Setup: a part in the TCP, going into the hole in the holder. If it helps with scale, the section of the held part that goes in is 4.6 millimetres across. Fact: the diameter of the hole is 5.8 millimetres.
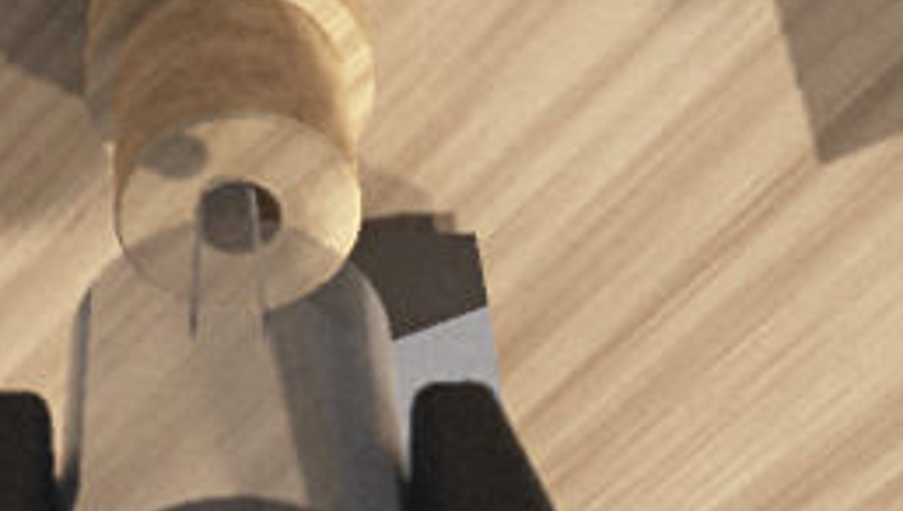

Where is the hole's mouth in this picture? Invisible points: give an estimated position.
(237, 218)

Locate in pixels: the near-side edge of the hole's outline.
(235, 181)

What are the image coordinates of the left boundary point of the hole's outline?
(193, 220)

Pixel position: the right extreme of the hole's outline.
(282, 215)

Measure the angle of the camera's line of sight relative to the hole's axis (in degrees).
36

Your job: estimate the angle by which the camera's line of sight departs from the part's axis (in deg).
31

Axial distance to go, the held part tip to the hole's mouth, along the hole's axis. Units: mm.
2 mm

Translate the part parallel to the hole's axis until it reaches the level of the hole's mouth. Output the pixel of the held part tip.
(225, 178)

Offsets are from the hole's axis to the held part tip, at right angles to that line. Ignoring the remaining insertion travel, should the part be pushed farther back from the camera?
Yes.

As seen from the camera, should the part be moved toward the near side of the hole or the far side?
far

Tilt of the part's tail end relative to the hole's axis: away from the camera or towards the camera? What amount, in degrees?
4° towards
